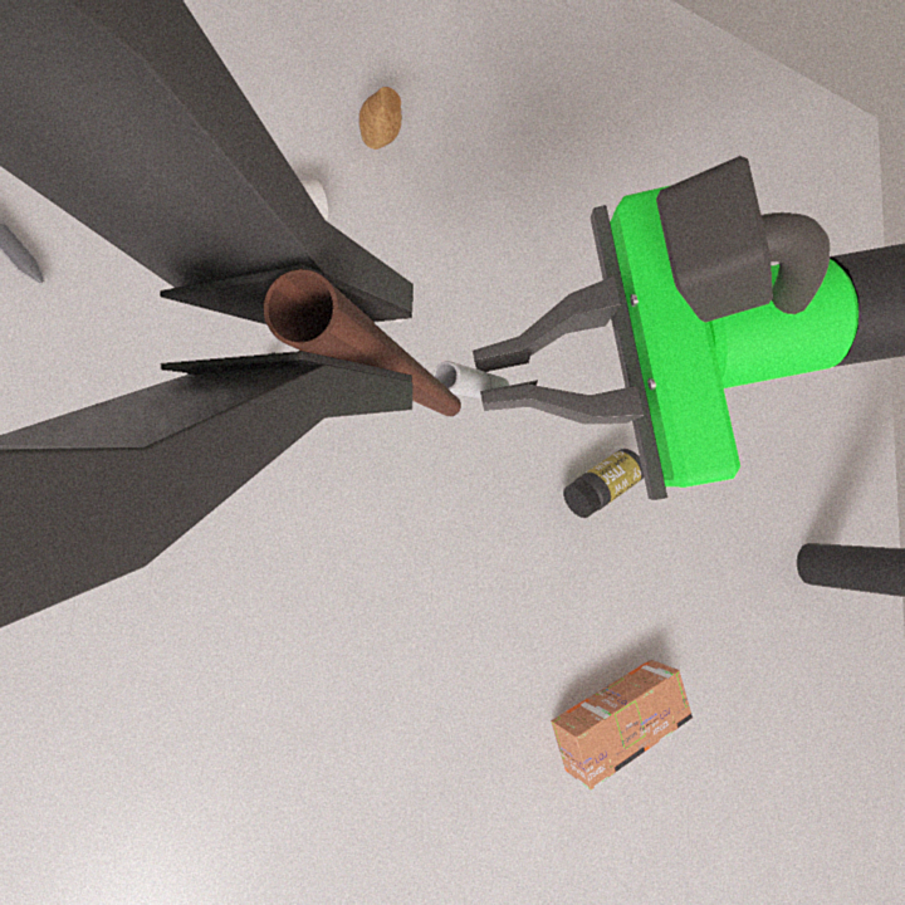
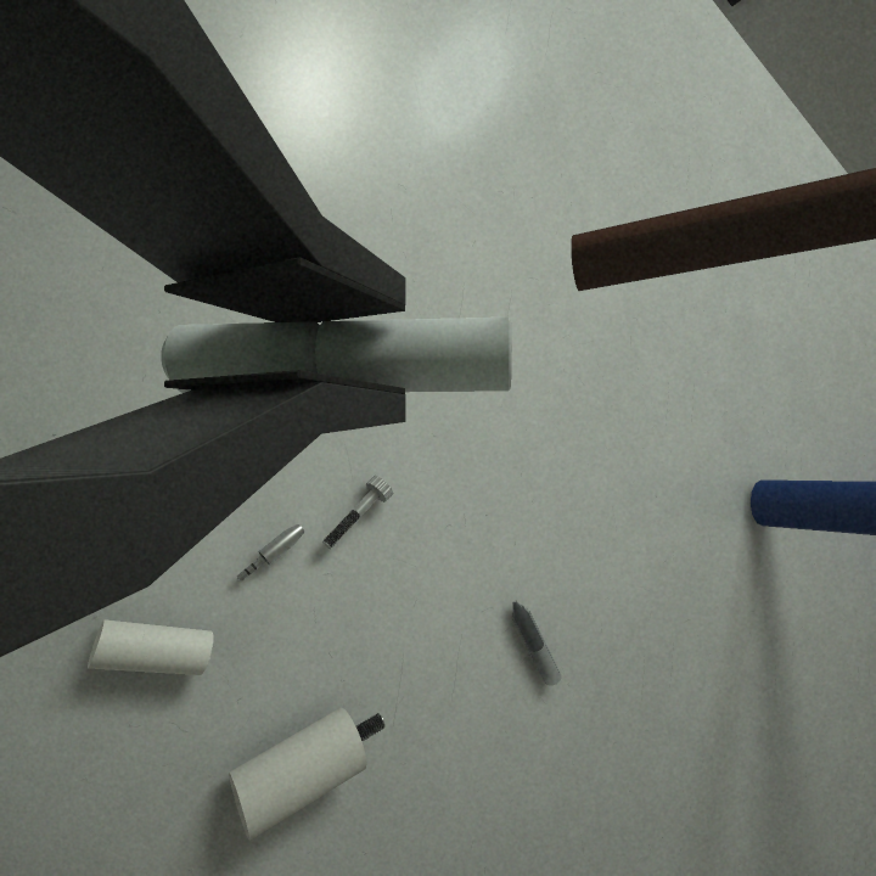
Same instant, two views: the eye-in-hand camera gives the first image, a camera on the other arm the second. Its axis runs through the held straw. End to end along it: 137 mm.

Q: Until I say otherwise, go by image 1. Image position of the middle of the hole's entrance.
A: (446, 376)
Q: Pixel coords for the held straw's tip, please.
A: (450, 405)
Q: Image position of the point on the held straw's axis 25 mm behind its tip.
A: (440, 399)
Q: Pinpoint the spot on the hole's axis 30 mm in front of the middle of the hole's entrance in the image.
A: (405, 366)
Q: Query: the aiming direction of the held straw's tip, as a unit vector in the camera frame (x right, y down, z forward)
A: [0.11, -0.01, 0.99]
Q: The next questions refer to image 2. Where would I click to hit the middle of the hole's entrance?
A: (510, 354)
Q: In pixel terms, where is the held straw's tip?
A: (576, 263)
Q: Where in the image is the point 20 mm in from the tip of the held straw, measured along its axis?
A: (724, 234)
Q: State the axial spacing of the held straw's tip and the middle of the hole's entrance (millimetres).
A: 9.9
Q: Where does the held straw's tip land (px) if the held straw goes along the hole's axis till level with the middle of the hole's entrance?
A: (511, 265)
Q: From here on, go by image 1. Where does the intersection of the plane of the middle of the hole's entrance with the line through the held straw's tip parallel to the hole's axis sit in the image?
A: (461, 407)
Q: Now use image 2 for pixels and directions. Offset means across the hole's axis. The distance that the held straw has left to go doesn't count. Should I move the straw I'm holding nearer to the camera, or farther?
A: I should move it farther.
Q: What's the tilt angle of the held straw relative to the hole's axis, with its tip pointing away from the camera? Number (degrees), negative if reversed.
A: 18.0
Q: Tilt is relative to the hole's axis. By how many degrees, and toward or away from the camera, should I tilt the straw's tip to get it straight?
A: 18.0 degrees, toward the camera.
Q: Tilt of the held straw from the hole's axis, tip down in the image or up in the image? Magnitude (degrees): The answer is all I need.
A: 7.7° down
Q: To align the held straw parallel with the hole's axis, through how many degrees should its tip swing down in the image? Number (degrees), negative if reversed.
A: -7.7
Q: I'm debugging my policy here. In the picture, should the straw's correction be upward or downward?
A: Downward
